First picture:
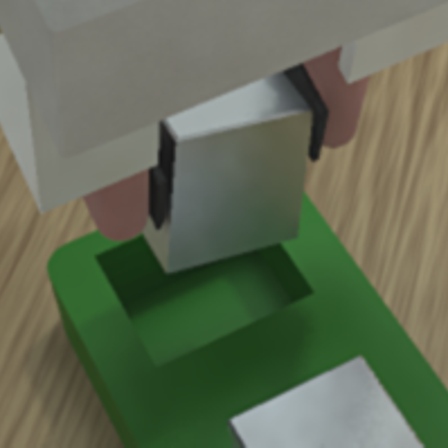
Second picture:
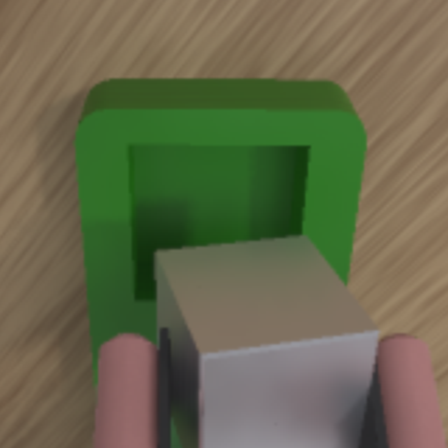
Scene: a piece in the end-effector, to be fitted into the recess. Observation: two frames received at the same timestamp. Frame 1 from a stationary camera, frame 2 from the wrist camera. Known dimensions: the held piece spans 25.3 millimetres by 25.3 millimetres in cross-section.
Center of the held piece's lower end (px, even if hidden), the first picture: (205, 214)
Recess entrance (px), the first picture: (202, 274)
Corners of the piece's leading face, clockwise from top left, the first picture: (117, 189), (238, 160), (293, 239), (168, 273)
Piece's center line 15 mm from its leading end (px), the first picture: (210, 149)
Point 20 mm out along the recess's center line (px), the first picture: (187, 201)
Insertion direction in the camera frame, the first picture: [0.04, 0.79, 0.61]
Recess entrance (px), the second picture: (216, 228)
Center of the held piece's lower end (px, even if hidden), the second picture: (228, 308)
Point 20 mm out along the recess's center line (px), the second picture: (221, 281)
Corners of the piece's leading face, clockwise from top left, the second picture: (158, 252), (302, 236), (290, 356), (160, 374)
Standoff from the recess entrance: 2.02 cm
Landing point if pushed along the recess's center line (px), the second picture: (223, 252)
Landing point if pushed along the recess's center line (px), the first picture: (220, 287)
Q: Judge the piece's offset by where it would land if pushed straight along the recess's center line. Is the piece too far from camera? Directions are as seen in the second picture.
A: Yes
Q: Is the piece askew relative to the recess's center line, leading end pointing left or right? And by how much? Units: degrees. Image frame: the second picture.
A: Left, 13 degrees
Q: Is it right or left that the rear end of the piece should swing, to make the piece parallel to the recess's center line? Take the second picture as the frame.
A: Left
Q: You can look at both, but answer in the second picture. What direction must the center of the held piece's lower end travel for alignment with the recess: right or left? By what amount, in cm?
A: Left, 0.09 cm
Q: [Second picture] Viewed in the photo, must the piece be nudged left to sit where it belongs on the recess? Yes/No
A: Yes
